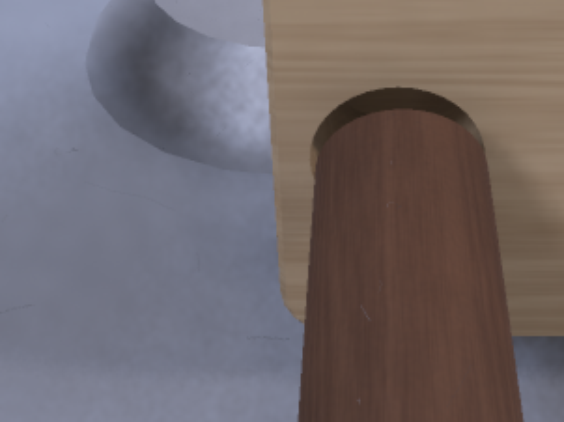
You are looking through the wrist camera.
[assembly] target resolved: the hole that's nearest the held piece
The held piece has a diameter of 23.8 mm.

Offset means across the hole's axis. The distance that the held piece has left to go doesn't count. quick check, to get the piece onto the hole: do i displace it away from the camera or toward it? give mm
away from the camera, 3.9 mm
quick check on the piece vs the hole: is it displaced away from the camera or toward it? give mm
toward the camera, 3.9 mm
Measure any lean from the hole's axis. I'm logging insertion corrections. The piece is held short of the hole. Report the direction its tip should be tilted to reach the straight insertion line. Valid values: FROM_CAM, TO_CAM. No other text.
FROM_CAM
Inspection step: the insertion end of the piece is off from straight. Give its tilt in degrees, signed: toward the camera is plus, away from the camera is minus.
5°
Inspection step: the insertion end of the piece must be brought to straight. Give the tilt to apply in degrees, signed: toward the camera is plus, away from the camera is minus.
-5°
